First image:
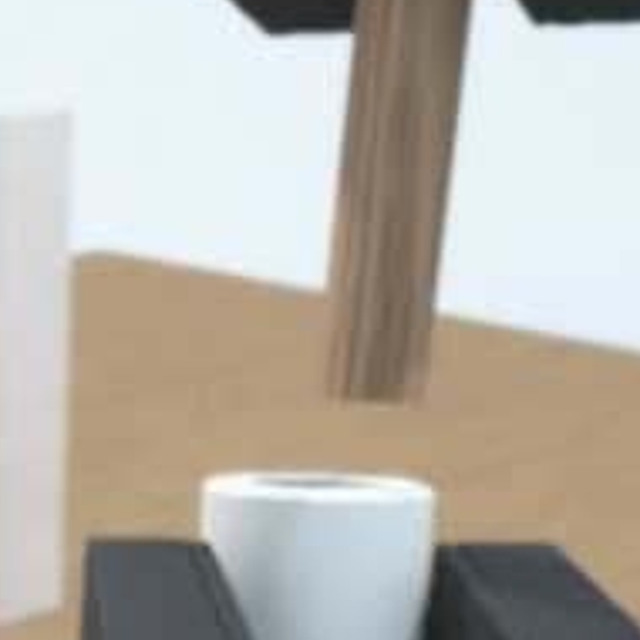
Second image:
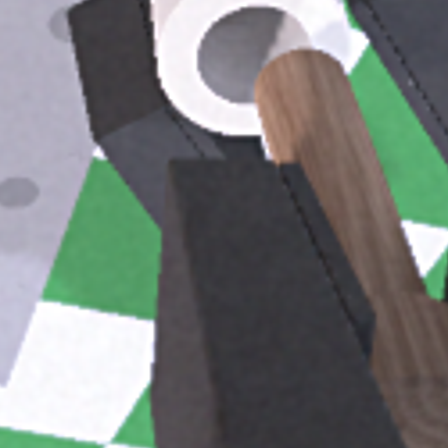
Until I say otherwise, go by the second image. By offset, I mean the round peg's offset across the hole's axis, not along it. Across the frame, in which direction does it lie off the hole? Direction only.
right

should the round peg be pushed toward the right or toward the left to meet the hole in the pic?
toward the left

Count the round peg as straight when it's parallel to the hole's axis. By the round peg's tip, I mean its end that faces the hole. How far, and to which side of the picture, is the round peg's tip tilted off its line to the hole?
3° to the left

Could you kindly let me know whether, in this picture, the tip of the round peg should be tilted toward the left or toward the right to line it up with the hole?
The tip should be tilted toward the right.
